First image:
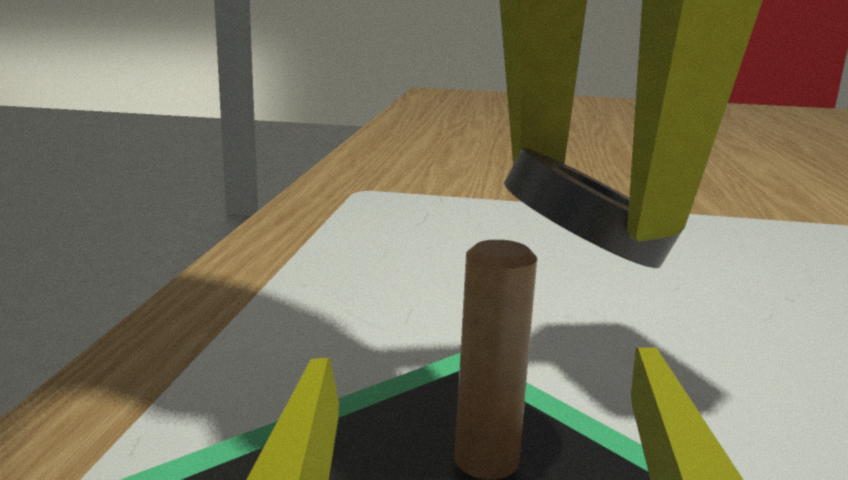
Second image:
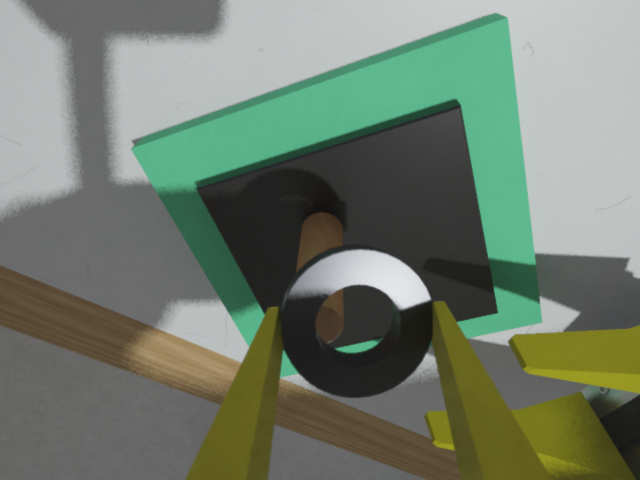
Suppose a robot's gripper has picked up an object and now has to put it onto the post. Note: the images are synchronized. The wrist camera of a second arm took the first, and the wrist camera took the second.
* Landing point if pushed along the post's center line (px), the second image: [352, 295]
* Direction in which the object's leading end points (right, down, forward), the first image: [-0.44, 0.86, 0.25]
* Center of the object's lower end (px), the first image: [580, 223]
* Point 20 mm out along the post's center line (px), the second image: [312, 379]
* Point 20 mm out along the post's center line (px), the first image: [507, 168]
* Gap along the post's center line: 8.5 mm

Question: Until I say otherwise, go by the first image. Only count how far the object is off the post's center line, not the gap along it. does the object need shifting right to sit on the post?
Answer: no

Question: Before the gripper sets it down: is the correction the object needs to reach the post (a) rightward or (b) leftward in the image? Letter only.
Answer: b
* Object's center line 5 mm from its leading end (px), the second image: [356, 320]
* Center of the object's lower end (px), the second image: [353, 314]
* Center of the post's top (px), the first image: [502, 248]

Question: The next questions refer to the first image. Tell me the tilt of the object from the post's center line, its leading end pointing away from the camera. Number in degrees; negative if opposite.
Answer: -7

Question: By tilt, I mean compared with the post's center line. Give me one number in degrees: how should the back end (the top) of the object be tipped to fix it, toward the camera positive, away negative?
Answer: +7°
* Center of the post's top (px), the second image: [316, 329]
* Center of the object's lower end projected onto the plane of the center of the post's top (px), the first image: [577, 257]

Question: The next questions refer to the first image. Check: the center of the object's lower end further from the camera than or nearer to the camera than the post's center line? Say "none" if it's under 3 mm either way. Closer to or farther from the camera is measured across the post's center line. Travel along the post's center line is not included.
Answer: none

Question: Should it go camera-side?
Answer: No.

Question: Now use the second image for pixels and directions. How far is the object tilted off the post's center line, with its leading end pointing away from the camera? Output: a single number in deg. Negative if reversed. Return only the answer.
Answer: 24

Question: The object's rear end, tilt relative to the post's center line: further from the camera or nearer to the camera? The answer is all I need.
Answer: Nearer
